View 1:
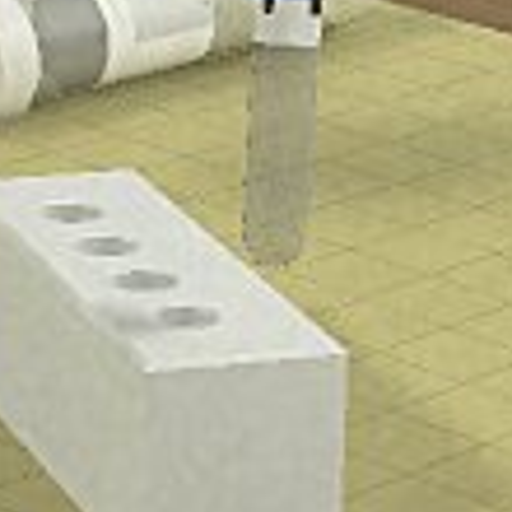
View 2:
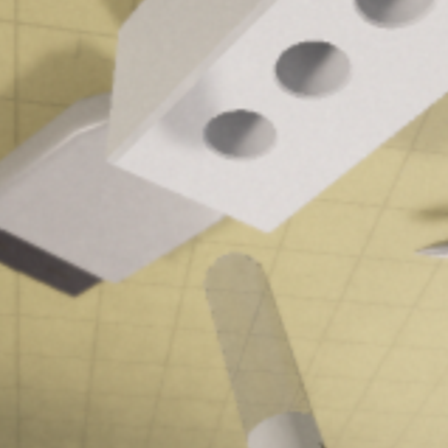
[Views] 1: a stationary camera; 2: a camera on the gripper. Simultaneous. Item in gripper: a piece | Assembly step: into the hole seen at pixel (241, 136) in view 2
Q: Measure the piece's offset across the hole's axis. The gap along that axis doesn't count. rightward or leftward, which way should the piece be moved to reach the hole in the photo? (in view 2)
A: rightward
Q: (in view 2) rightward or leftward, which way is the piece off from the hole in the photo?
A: leftward
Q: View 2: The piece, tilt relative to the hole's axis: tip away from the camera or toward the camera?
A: Away
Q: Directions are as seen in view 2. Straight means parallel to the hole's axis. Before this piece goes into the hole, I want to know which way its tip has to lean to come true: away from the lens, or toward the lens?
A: Toward the lens
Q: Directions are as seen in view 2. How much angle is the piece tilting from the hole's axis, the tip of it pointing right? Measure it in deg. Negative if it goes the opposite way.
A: -13
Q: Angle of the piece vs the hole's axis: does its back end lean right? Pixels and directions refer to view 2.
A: Yes
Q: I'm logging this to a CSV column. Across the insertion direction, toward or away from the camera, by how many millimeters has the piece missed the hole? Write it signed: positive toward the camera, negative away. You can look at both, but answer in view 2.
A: -14
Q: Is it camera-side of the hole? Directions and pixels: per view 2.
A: No.
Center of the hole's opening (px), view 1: (182, 315)
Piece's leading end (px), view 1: (272, 265)
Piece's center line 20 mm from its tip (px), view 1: (282, 107)
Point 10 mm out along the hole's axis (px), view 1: (185, 241)
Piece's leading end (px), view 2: (229, 262)
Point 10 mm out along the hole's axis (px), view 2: (241, 195)
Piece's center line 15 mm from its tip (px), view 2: (255, 347)
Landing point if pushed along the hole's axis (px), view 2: (229, 203)
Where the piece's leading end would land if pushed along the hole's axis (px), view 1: (269, 343)
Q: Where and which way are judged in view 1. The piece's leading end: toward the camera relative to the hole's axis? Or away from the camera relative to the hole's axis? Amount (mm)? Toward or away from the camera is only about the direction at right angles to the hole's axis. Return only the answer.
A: 9 mm toward
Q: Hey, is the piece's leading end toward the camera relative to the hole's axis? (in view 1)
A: Yes
